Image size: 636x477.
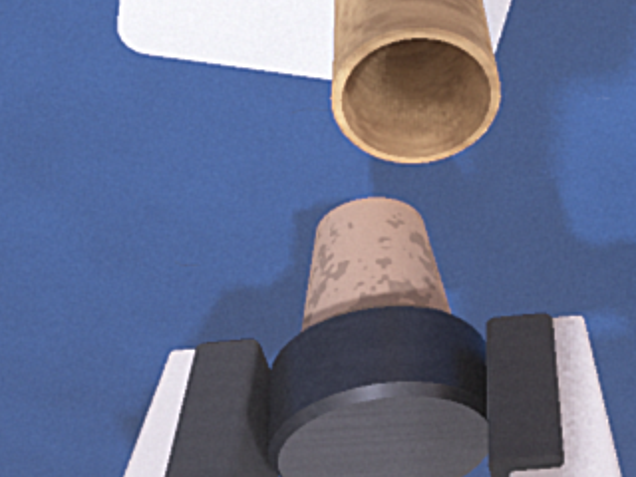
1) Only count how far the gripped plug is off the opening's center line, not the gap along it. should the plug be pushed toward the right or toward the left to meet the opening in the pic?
toward the right
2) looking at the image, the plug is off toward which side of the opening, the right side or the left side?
the left side
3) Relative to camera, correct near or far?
Near
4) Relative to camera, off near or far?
Far
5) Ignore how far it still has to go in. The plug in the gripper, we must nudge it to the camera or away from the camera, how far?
To the camera, 19 mm.
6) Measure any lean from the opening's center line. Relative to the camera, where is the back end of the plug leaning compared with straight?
Away from the camera
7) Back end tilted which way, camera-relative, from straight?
Away from the camera.
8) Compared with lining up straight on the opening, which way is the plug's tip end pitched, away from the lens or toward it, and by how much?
Toward the lens, 9°
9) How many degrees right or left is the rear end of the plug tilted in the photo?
2° right.
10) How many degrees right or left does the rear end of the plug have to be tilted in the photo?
2° left.
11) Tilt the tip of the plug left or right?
Right
